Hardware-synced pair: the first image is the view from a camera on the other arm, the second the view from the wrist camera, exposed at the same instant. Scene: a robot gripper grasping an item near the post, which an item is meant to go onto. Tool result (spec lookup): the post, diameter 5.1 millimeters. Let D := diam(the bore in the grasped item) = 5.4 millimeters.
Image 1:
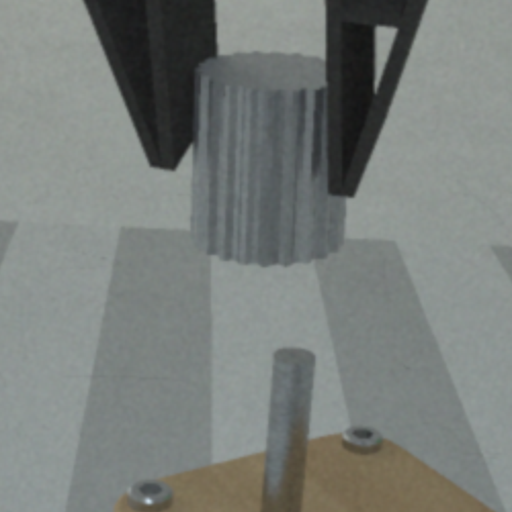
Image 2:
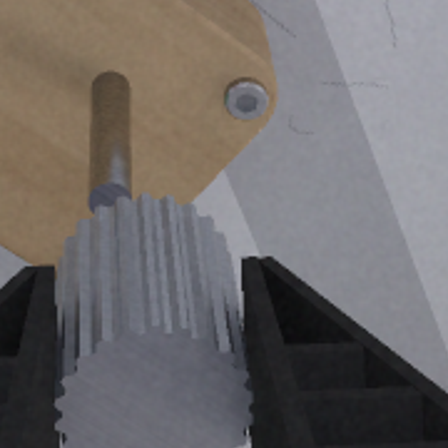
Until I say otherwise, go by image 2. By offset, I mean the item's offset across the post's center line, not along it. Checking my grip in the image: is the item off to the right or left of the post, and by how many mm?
Right, 3.7 mm

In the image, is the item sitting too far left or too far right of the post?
Right

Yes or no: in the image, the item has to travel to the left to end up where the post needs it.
Yes

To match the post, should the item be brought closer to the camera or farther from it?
Farther

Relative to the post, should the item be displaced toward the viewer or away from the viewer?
Away from the viewer

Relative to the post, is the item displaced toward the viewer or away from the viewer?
Toward the viewer

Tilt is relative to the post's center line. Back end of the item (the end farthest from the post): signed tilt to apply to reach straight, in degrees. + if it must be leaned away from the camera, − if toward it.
3°

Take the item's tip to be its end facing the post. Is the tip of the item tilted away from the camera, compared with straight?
Yes

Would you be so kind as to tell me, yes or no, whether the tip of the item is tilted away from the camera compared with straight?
Yes
